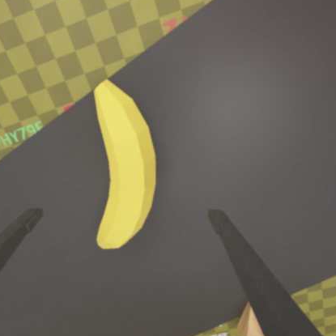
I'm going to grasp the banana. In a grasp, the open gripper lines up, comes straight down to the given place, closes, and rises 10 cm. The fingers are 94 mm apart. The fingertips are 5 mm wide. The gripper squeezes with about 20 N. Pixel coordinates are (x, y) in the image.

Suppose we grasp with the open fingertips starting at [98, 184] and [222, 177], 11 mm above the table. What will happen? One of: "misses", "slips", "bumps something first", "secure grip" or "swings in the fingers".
secure grip
